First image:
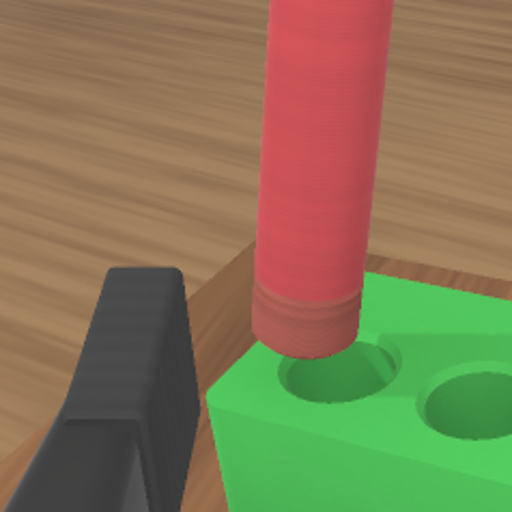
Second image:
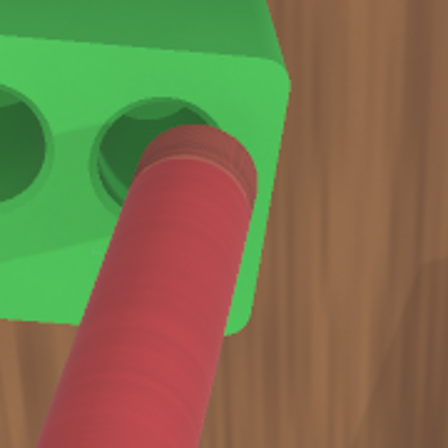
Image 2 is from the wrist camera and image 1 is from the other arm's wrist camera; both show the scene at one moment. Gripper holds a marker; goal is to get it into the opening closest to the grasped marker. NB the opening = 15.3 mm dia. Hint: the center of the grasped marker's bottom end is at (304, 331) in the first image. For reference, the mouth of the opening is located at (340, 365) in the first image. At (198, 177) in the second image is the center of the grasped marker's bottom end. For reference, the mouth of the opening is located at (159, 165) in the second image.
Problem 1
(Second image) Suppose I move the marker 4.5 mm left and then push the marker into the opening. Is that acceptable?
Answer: Not yet. Swing the marker's rear end 12° right, pivoting on its leading end. Then make that move, and push it straight in.
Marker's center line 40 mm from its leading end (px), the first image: (326, 66)
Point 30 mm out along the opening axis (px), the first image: (312, 173)
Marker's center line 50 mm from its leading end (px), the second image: (128, 410)
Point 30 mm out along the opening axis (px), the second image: (171, 277)
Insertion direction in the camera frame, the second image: [0.00, -0.59, 0.80]
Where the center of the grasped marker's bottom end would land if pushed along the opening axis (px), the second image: (195, 159)
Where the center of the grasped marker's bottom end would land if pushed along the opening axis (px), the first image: (309, 363)
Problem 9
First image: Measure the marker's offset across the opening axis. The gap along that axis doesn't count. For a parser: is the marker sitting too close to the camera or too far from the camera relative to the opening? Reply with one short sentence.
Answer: It is too far from the camera.
